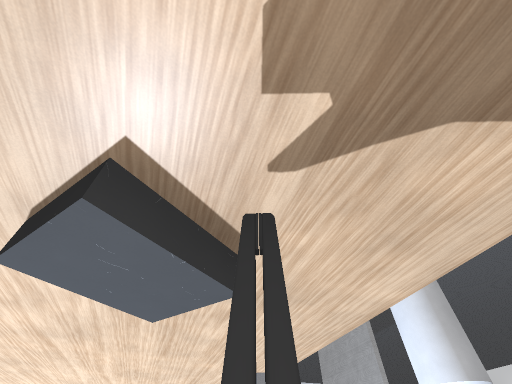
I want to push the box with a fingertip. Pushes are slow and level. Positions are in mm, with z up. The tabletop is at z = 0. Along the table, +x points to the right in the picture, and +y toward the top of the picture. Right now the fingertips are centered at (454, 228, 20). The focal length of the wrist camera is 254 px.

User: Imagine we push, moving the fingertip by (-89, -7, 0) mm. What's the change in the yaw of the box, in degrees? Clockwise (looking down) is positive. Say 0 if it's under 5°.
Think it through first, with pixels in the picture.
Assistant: The push goes from (258, 215) to (46, 228).
In the picture, it goes mostly left.
The center of mass is at (136, 259). Projected to the push's height, it's at (130, 272).
The push's line passes above the center of mass.
Pushing left, above the center of mass, turns it counterclockwise.
Answer: -34

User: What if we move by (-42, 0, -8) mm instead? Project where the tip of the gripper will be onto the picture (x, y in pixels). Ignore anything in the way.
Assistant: (157, 201)

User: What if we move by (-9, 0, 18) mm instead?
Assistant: (231, 254)

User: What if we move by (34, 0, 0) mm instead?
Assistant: (342, 215)
